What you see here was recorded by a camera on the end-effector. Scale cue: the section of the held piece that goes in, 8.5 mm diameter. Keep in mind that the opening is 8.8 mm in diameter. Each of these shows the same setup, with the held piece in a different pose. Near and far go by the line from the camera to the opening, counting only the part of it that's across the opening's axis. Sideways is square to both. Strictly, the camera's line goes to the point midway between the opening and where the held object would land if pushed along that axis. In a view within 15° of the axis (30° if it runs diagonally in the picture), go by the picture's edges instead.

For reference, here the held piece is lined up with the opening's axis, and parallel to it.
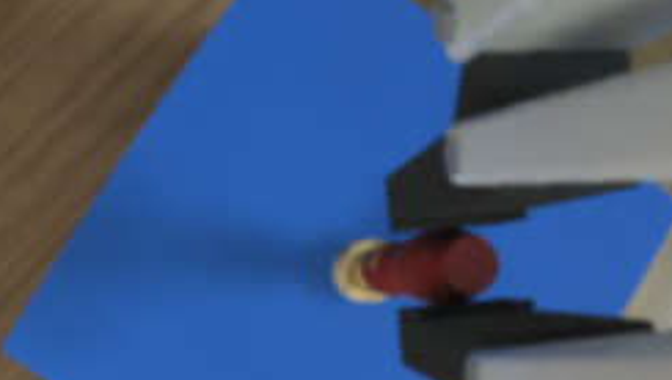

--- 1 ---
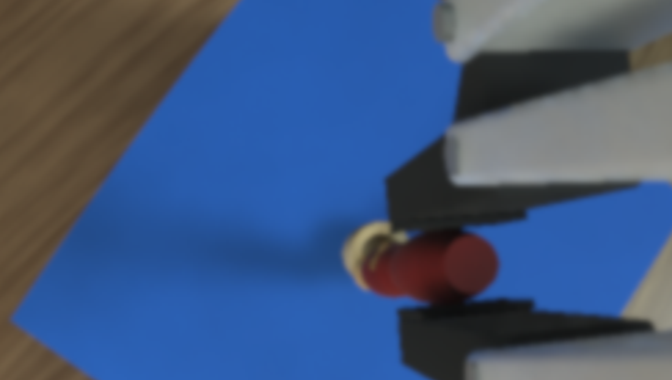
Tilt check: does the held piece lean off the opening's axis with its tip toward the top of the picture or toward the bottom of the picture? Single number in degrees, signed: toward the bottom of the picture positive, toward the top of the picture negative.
0
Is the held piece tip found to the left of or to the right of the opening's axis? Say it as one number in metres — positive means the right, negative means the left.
-0.0027
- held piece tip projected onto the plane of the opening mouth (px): [369, 272]
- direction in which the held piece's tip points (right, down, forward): [-0.22, -0.04, 0.97]

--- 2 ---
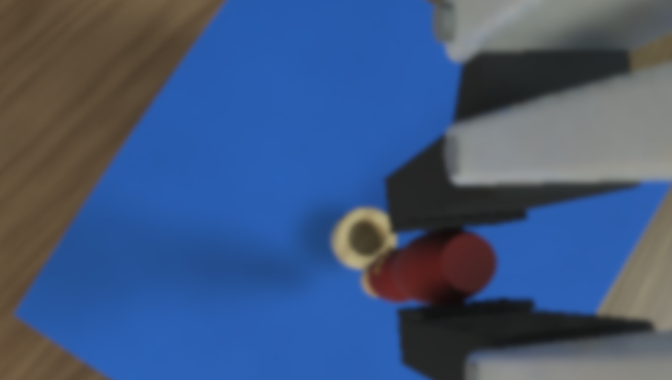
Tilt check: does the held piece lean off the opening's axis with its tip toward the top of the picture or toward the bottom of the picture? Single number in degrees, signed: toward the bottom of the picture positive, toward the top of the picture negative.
0
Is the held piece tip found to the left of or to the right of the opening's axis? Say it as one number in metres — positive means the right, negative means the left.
+0.0011
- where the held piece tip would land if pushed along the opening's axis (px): [371, 280]
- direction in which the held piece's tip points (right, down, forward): [-0.20, -0.02, 0.98]

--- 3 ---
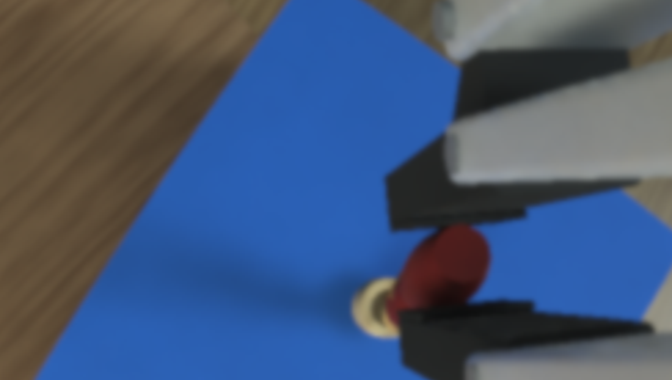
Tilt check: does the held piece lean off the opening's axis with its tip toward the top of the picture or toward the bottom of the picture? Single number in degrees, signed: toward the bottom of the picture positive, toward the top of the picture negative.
+9
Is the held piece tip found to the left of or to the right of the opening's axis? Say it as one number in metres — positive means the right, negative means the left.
+0.0003
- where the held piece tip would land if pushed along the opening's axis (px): [390, 314]
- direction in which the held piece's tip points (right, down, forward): [-0.12, 0.11, 0.99]

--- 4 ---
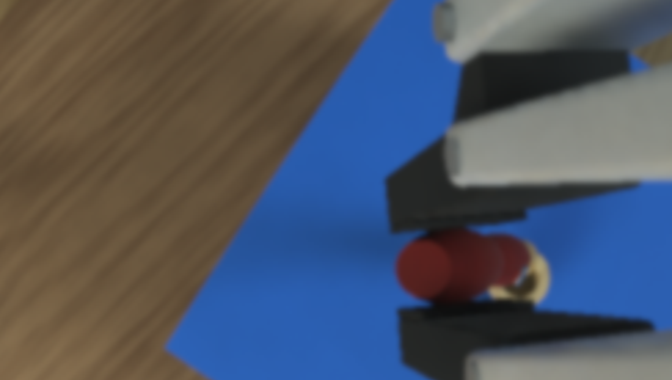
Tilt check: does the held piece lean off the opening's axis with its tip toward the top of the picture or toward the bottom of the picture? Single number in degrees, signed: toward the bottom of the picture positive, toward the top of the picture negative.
-1
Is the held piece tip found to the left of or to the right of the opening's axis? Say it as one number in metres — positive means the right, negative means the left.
-0.0003
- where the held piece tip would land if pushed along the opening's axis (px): [518, 257]
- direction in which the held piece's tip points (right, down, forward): [0.30, -0.09, 0.95]

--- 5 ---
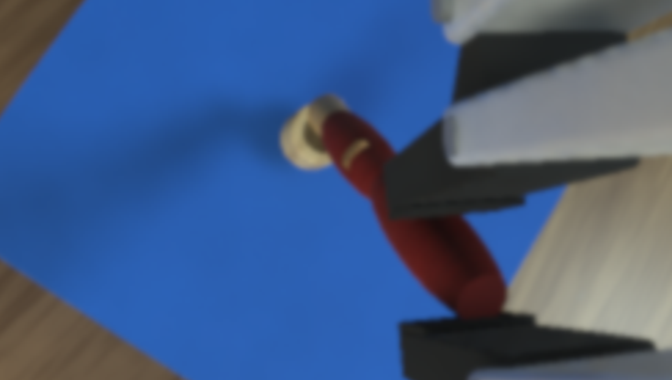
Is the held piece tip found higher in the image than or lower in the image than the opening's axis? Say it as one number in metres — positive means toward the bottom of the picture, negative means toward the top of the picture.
-0.0037
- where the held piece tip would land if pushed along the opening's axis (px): [314, 118]
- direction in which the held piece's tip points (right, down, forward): [-0.37, -0.54, 0.75]

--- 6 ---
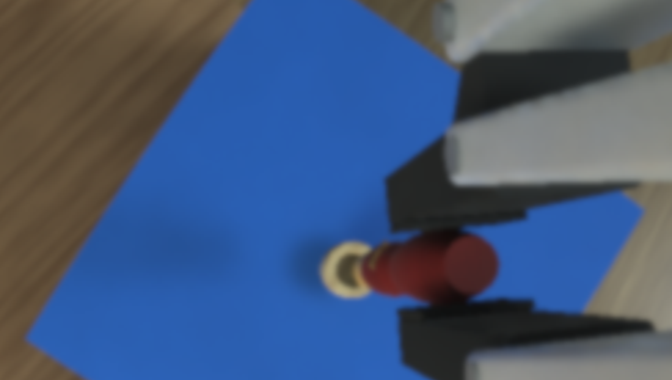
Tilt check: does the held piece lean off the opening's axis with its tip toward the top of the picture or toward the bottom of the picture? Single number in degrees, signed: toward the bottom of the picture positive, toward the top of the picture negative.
+1
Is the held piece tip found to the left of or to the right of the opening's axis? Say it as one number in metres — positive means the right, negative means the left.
0.0000
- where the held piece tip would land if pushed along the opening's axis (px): [353, 270]
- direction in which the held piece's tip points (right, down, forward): [-0.22, -0.05, 0.97]
